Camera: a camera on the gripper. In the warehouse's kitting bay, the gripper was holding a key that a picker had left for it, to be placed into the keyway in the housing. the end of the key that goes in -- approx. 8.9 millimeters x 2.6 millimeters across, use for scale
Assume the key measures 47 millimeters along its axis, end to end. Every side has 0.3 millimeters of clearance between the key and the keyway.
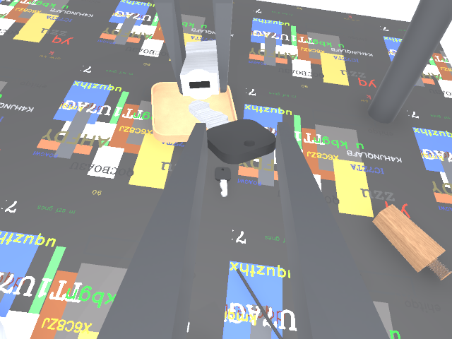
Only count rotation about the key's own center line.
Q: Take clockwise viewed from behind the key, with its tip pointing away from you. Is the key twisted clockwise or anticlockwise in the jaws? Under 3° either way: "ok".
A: ok
